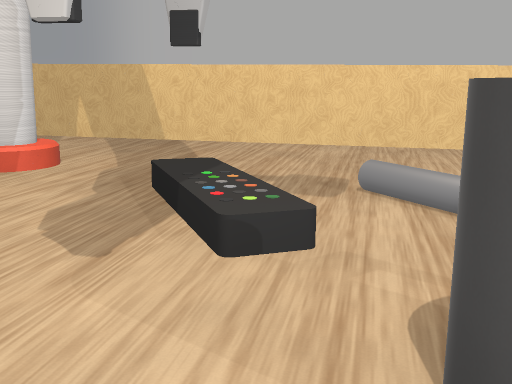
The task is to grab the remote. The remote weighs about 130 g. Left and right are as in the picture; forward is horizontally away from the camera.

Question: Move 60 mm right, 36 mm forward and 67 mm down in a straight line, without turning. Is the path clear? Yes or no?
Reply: Yes
